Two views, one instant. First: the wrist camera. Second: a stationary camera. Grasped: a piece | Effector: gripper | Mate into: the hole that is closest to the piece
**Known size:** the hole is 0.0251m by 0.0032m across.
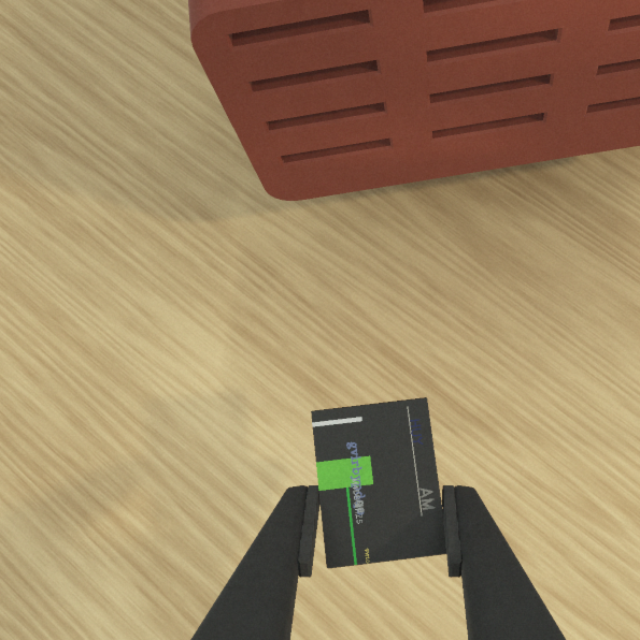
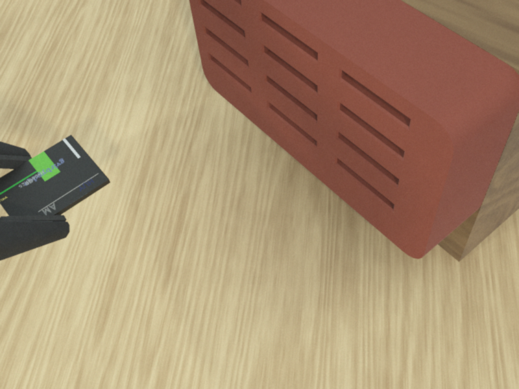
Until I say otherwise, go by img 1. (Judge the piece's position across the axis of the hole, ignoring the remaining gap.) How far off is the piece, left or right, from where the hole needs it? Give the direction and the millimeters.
0.8 mm right
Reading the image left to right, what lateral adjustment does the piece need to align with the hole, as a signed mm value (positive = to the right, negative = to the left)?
-0.8 mm
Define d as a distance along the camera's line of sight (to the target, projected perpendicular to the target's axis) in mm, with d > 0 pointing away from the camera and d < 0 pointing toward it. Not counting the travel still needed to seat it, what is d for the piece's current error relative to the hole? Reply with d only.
-2.3
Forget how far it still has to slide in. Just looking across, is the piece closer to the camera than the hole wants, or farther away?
closer
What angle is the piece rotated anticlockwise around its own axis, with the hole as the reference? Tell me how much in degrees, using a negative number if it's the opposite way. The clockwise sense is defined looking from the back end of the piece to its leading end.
-5
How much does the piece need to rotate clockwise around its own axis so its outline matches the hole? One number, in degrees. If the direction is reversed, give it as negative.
-5
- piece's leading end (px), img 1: (369, 405)
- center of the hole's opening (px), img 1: (335, 152)
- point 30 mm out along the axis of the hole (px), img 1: (350, 273)
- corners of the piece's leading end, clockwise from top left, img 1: (310, 410), (427, 397), (426, 399), (311, 413)
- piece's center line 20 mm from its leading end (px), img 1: (380, 500)
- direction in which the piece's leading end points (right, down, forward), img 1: [-0.12, -0.97, 0.23]
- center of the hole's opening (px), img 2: (229, 73)
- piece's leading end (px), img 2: (90, 158)
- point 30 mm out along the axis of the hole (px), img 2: (163, 114)
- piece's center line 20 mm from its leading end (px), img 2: (38, 190)
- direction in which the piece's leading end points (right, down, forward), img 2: [0.77, -0.56, 0.32]
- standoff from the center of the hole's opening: 60.5 mm
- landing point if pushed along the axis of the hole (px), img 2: (230, 70)
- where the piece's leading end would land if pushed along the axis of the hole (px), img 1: (338, 146)
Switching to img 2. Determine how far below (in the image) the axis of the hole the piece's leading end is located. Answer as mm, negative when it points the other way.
-0.7
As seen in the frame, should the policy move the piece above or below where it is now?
Below
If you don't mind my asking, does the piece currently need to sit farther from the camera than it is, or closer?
farther
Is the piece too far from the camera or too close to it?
Too close to the camera, by 2.3 mm.
